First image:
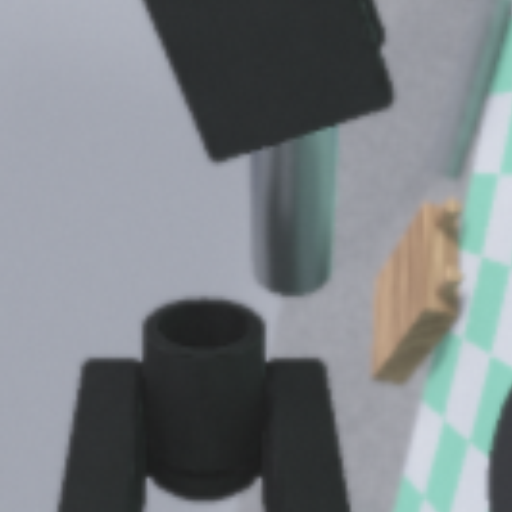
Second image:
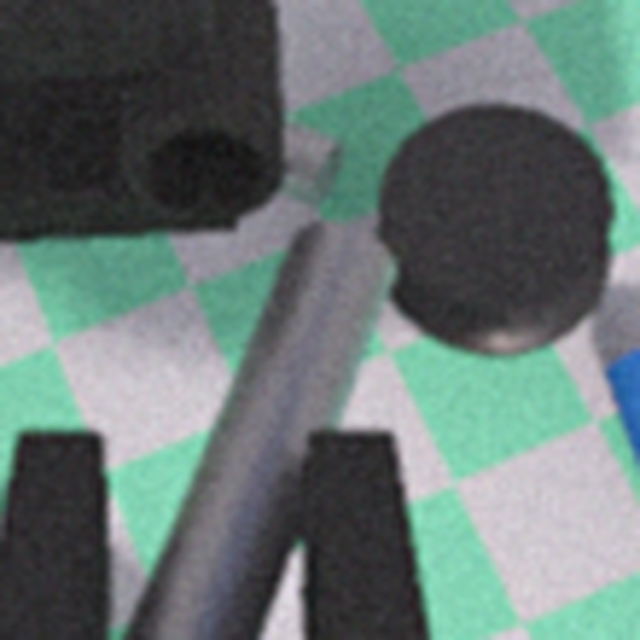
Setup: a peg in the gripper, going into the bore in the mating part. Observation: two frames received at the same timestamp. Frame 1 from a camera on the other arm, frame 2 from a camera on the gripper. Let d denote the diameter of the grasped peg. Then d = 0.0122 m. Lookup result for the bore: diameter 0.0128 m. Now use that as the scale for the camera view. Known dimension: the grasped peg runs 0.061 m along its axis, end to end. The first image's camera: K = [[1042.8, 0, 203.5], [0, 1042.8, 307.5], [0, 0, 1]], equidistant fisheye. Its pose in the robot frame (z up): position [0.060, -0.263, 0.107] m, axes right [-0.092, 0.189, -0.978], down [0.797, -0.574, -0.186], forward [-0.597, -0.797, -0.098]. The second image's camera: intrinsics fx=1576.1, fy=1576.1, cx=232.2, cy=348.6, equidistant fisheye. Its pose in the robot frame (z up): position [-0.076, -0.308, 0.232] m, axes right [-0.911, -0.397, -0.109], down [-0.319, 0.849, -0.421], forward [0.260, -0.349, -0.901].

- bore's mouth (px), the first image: (204, 325)
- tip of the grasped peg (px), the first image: (292, 267)
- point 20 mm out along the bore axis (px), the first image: (204, 191)
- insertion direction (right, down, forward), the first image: [0.00, 0.88, 0.47]
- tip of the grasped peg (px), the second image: (341, 260)
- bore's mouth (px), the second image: (204, 173)
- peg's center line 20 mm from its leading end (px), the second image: (287, 399)
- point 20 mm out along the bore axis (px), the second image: (204, 322)
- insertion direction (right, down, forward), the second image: [-0.01, -0.80, 0.61]
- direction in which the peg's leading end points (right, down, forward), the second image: [0.32, -0.74, 0.59]
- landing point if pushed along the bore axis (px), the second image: (340, 244)
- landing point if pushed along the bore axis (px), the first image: (291, 281)
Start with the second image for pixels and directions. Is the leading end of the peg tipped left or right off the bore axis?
right
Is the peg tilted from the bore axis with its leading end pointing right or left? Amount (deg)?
19° right
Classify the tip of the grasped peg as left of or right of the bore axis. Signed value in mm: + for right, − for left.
+14.4
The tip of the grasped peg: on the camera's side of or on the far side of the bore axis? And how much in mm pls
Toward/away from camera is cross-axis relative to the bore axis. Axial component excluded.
12.2 mm to the far side
